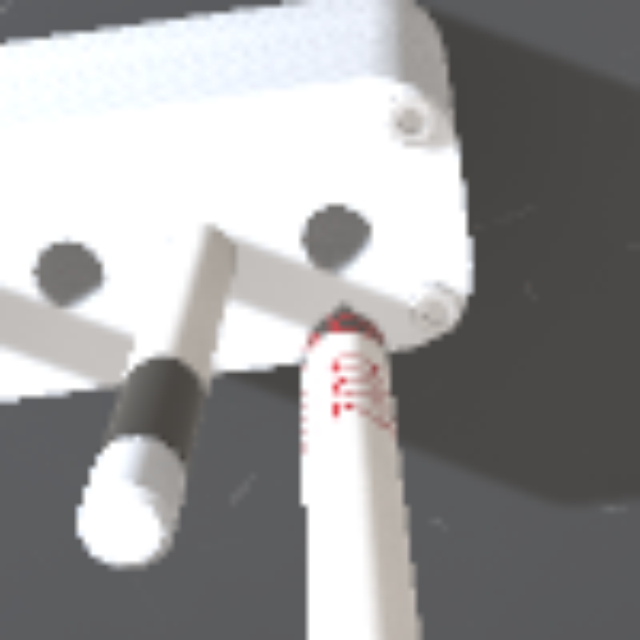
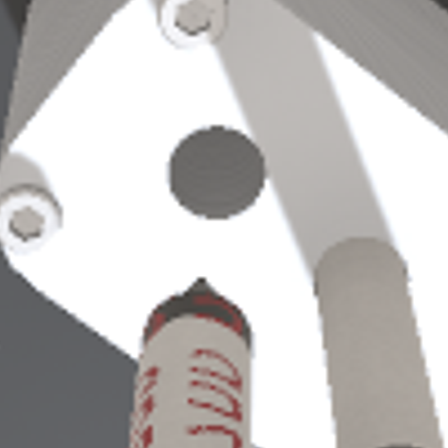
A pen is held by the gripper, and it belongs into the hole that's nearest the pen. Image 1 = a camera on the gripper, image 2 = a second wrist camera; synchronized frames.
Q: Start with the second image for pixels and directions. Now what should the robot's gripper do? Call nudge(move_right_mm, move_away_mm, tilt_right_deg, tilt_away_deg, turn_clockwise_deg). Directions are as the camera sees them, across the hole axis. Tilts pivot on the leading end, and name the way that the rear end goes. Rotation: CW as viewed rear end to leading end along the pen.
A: nudge(1.7, 0.2, 2, 2, 0)
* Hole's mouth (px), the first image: [337, 239]
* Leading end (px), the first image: [343, 306]
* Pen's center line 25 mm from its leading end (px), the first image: [348, 392]
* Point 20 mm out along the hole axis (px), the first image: [333, 293]
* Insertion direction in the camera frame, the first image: [0.00, -0.46, 0.89]
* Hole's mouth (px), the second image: [216, 173]
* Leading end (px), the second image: [201, 282]
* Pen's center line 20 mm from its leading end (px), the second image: [195, 374]
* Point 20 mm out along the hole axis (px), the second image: [219, 251]
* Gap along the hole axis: 27.5 mm
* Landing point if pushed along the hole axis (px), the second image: [198, 171]
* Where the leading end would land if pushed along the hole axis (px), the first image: [347, 232]
